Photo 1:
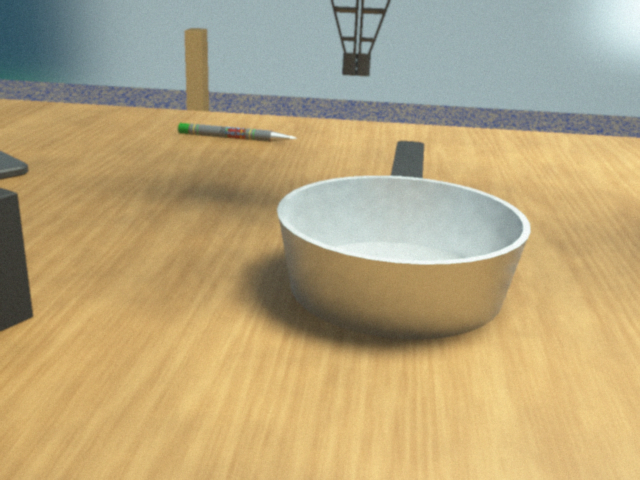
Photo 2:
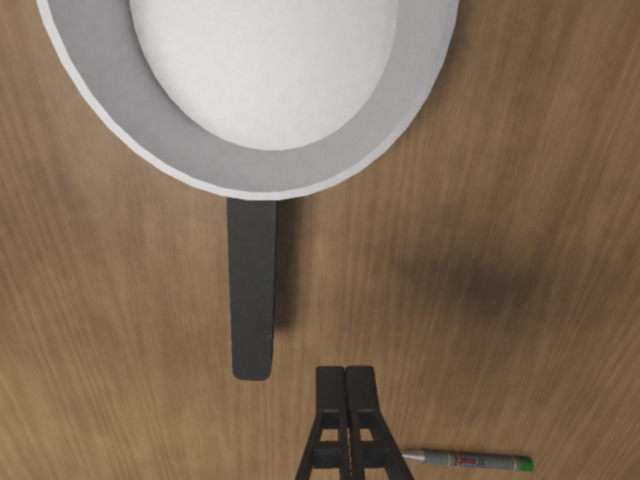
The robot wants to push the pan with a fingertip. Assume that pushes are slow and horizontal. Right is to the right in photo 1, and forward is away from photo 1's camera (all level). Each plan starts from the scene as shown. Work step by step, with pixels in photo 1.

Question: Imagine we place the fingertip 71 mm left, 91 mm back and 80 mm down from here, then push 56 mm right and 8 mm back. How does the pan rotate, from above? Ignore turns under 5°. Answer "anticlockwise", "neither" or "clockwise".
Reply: Center of mass: [398, 255]
Path: [238, 228] to [330, 236]
The line of the push goes through the center of mass.
That leaves almost no lever to turn it.
Answer: neither

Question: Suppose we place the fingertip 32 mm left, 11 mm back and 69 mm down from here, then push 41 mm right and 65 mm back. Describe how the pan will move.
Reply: Center of mass: [398, 255]
Path: [306, 175] to [369, 208]
Looking along the push, its line passes 1 mm left of the center of mass.
That leaves almost no lever to turn it.
Answer: It slides along with almost no turn.
